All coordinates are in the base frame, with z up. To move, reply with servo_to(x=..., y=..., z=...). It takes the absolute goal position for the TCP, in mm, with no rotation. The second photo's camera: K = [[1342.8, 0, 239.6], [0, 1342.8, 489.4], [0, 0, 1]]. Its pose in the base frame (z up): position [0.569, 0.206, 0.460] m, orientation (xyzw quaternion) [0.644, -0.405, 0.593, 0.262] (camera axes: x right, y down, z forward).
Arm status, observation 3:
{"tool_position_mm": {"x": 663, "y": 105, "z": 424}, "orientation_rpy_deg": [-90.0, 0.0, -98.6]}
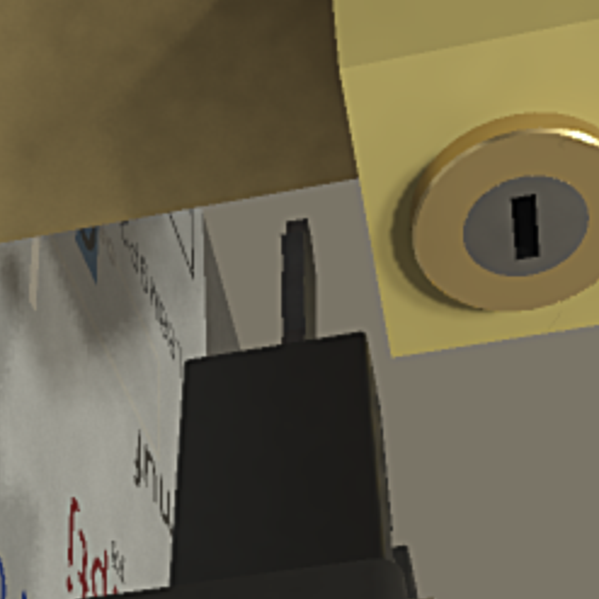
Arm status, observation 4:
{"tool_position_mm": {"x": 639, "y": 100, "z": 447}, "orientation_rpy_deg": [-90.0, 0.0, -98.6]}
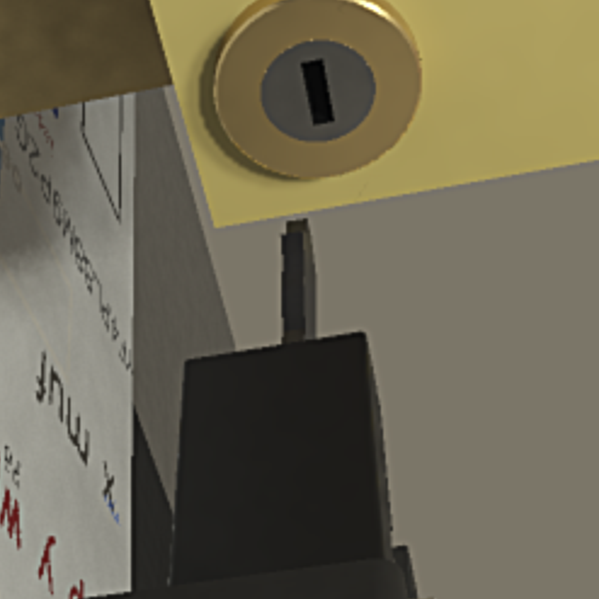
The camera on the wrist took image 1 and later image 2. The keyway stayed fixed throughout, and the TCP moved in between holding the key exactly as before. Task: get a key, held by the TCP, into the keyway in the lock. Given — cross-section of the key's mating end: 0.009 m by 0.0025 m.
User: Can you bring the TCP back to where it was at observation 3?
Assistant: servo_to(x=663, y=105, z=424)
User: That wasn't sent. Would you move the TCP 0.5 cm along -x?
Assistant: servo_to(x=634, y=100, z=447)
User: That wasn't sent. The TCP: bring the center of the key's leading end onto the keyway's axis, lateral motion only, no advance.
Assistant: servo_to(x=639, y=100, z=450)
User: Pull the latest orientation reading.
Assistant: [-90.0, 0.0, -98.6]
